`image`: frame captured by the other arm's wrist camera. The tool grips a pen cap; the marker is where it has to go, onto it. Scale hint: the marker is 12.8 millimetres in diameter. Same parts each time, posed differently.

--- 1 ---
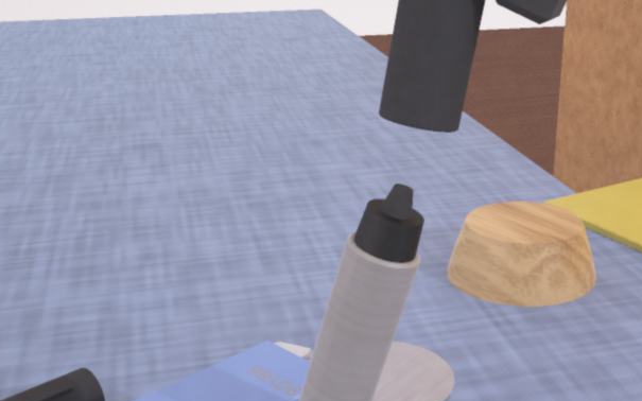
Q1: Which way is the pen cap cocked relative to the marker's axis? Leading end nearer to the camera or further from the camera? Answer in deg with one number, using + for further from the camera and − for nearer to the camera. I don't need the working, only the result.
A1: -6

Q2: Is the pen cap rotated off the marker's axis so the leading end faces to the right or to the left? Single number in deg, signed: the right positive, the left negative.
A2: 7

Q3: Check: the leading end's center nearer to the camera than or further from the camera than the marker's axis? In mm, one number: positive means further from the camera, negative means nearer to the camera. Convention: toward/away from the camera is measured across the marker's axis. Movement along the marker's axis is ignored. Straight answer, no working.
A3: 4.4

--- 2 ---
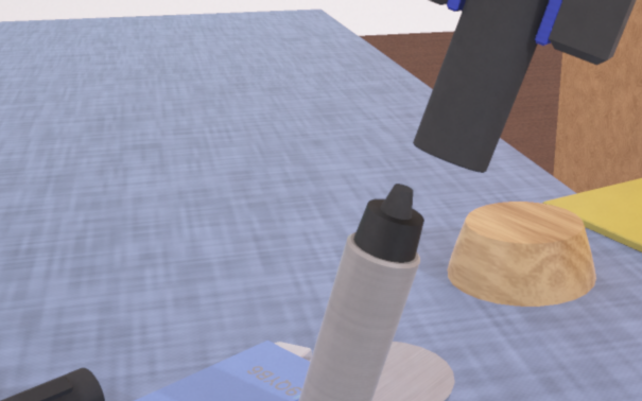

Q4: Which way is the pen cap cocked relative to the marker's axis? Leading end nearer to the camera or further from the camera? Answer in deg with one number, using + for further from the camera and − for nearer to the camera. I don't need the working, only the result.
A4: -10

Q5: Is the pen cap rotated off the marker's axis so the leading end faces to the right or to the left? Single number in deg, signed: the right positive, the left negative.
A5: -3

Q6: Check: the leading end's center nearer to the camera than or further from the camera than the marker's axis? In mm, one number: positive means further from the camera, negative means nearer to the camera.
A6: 7.3

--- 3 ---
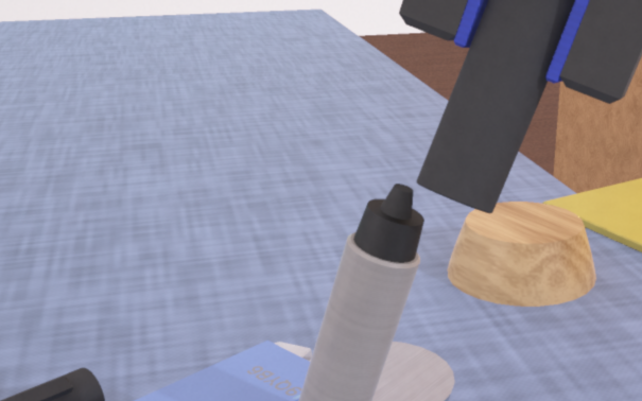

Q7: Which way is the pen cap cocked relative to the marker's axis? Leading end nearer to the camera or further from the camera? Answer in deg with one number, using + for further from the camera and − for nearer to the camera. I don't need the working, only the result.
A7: -15

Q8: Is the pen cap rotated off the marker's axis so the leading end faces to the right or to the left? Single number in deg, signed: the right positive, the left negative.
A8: -3

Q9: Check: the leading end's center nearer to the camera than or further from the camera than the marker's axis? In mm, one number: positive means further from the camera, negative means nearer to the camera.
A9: -3.3

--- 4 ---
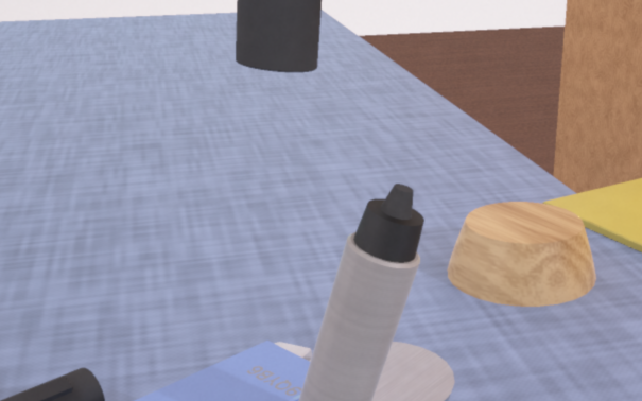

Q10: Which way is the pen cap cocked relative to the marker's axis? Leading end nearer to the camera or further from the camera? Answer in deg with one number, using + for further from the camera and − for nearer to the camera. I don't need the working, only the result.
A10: -3

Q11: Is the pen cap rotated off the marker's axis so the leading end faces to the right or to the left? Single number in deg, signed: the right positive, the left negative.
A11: 11

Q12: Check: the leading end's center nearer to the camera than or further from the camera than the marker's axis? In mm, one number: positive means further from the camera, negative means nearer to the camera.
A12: 10.5

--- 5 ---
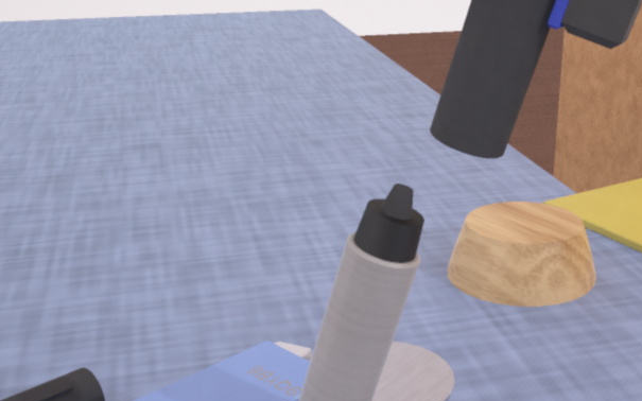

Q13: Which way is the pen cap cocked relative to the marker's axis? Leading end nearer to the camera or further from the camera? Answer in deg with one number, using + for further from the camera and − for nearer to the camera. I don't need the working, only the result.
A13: 1

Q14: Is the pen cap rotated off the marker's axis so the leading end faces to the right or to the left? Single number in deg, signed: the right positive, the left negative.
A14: 0

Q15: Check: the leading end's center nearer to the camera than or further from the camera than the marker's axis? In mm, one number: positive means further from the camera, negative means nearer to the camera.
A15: 10.6
